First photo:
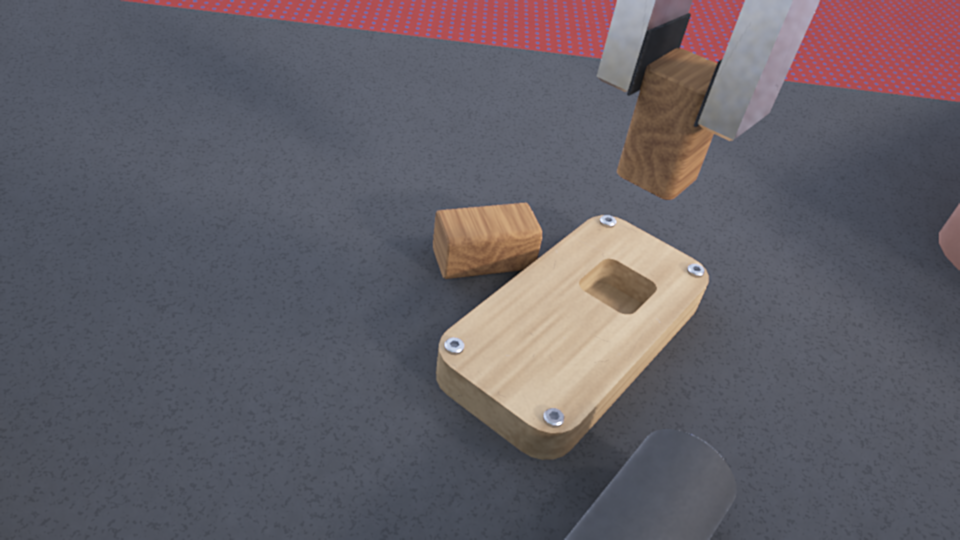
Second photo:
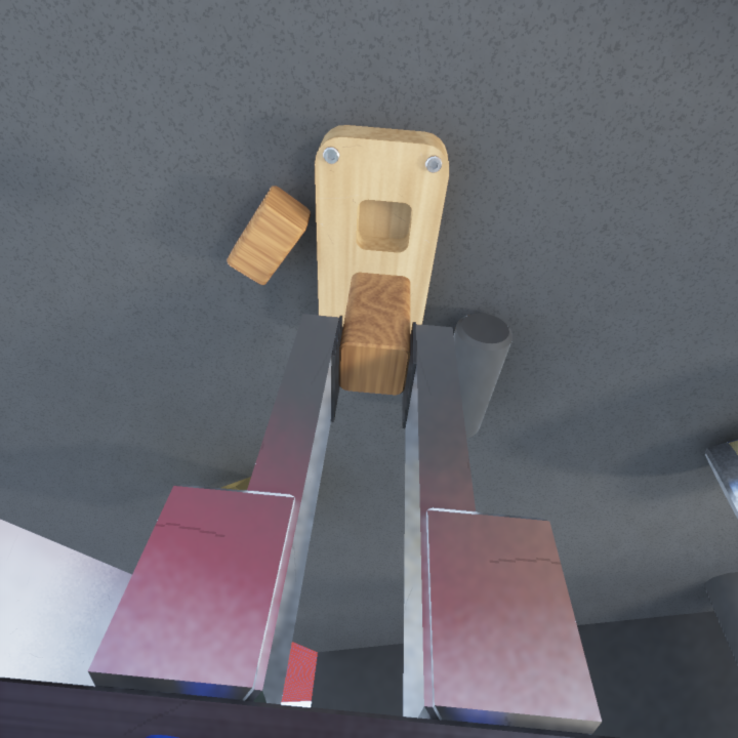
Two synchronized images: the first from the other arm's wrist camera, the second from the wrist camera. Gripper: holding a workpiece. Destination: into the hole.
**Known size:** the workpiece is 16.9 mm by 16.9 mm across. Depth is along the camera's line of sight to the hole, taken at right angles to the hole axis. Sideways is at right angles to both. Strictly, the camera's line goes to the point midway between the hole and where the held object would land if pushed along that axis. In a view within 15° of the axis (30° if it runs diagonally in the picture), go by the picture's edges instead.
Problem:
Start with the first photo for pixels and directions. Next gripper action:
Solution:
Move the workpiece 0.10 cm to the far side. Then guide it straight in.
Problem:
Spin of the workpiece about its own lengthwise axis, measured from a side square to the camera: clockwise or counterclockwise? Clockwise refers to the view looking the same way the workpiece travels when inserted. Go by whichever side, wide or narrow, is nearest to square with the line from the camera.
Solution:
Clockwise
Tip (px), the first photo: (656, 175)
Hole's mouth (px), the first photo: (618, 285)
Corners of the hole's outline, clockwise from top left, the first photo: (574, 284), (608, 255), (661, 286), (628, 318)
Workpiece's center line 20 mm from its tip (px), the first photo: (678, 108)
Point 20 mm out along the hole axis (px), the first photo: (634, 234)
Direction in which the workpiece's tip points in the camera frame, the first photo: [-0.11, 0.73, 0.67]
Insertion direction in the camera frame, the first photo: [-0.11, 0.73, 0.67]
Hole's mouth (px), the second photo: (383, 227)
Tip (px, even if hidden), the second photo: (379, 297)
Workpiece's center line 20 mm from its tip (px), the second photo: (375, 342)
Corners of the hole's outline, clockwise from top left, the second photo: (357, 198), (414, 203), (407, 253), (355, 249)
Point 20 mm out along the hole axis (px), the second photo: (380, 256)
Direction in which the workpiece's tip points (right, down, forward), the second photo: [0.07, -0.70, 0.71]
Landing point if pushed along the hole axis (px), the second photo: (385, 229)
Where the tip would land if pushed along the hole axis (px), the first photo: (619, 288)
